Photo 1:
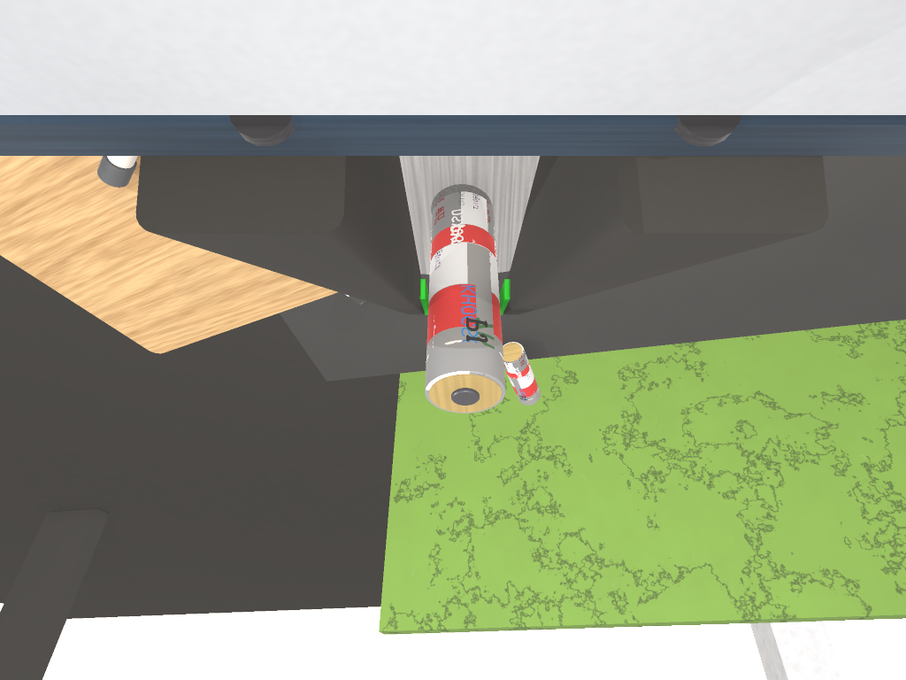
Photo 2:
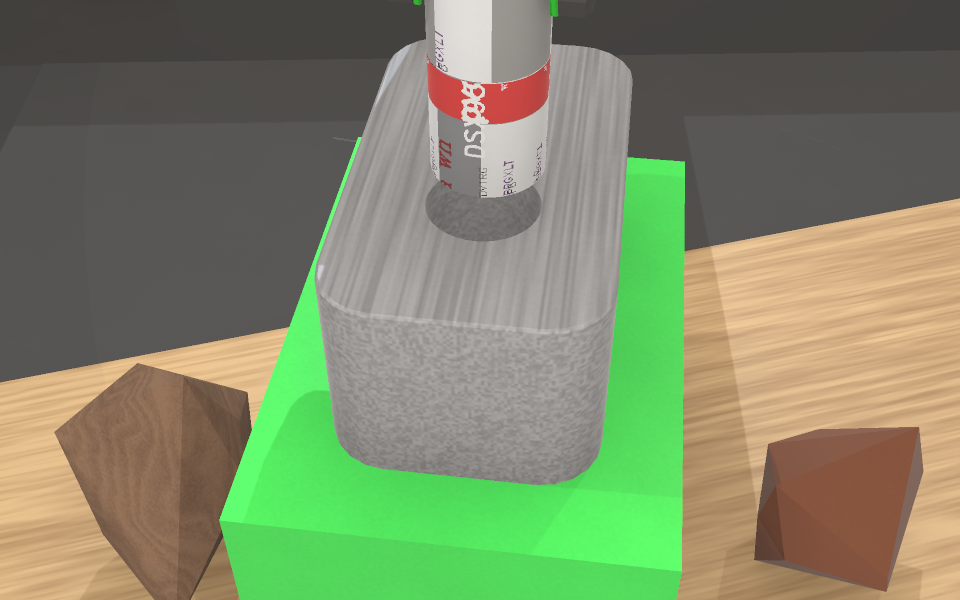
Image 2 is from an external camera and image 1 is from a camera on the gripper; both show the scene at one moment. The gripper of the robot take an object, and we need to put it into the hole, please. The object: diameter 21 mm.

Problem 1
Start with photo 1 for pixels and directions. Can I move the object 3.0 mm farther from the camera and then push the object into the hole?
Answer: Yes. It's already straight, so go ahead.
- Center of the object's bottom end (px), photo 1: [462, 216]
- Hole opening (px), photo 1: [461, 209]
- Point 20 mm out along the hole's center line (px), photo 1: [461, 249]
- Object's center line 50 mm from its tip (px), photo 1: [464, 333]
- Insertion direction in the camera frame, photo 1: [0.00, -0.79, 0.61]
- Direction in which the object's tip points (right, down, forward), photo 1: [0.00, -0.80, 0.60]
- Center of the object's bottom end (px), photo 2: [488, 163]
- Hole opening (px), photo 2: [483, 203]
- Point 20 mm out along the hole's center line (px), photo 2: [483, 113]
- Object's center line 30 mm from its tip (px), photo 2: [488, 17]
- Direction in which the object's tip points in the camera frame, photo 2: [0.00, 0.72, 0.69]
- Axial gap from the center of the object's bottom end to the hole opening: 7.1 mm
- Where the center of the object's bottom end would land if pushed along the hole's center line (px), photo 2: [488, 194]
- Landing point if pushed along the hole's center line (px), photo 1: [462, 202]
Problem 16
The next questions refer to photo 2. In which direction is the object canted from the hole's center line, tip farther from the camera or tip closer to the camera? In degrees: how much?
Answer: Farther, 1°
